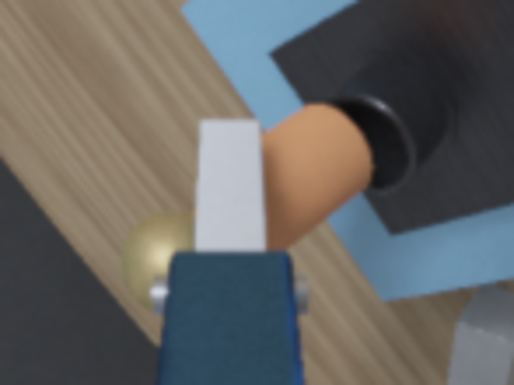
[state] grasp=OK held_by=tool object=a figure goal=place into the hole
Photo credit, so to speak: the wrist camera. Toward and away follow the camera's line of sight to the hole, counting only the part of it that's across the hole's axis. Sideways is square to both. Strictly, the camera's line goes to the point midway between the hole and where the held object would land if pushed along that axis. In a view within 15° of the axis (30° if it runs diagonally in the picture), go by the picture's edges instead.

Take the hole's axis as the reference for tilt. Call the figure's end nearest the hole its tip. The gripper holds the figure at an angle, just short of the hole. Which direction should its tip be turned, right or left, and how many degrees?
Left, 8 degrees
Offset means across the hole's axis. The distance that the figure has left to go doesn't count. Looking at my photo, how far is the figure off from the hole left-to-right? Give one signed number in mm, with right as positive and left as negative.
-3.8 mm
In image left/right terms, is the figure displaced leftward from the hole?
Yes
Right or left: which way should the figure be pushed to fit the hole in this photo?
It should be pushed to the right.
